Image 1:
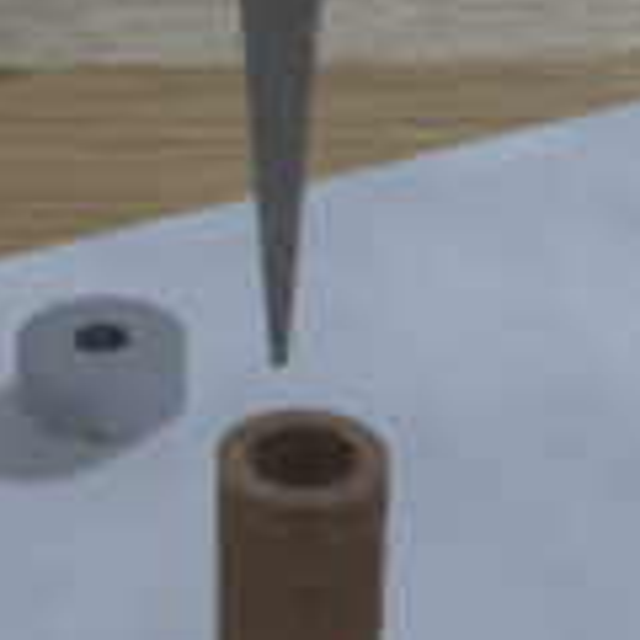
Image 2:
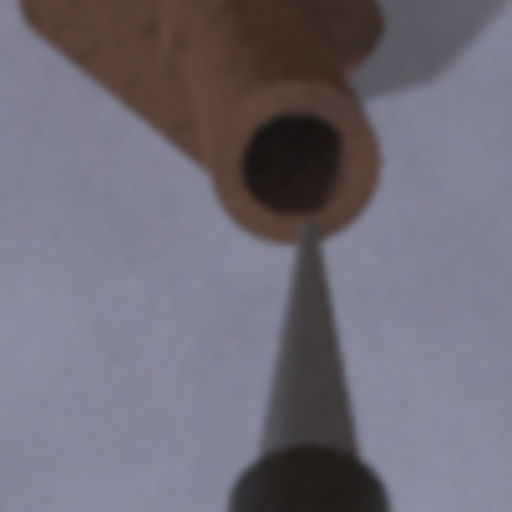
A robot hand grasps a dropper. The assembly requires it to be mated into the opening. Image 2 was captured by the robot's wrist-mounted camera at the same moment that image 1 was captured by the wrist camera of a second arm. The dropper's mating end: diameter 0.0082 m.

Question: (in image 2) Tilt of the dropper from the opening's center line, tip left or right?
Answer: right
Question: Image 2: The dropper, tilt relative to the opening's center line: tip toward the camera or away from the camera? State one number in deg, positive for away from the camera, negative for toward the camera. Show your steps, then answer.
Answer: If it were straight, the dropper would be seen about 20° from end-on
It's seen about 28° from end-on
Its tail end leans 28 - 20 = 8° away from the camera, so its tip points toward the camera
So: -8
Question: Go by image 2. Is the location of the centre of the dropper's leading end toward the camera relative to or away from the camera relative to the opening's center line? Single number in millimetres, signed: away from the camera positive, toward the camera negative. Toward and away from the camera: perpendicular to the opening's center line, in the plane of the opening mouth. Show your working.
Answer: Image 2: tip at (309, 228), opening at (296, 165)
Image 1: tip at (278, 363), opening at (302, 455)
Let g be the gap along the axis, d the offset away from image 2's camera, and s the offset to the right in image 2
s ≈ -0.9 mm
In image 2 it looks 5.6 mm out along the axis: 0.3 g + 0.95 d + 0.01 s = 5.6
In image 1 it looks 8.2 mm out along the axis: 0.83 g + 0.3 d - 0.48 s = 8.2
Solving: g = 8.2 mm, d = 3.3 mm
So: 3.3
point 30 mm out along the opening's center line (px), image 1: (309, 157)
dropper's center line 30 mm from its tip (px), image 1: (280, 36)
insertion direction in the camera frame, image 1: [0.01, 0.90, 0.43]
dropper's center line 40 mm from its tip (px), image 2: (309, 501)
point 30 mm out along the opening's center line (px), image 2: (339, 276)
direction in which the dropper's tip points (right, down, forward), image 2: [0.00, -0.49, 0.87]
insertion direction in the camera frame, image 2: [-0.12, -0.33, 0.94]
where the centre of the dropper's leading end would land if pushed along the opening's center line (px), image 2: (298, 200)
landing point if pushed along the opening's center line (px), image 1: (277, 439)
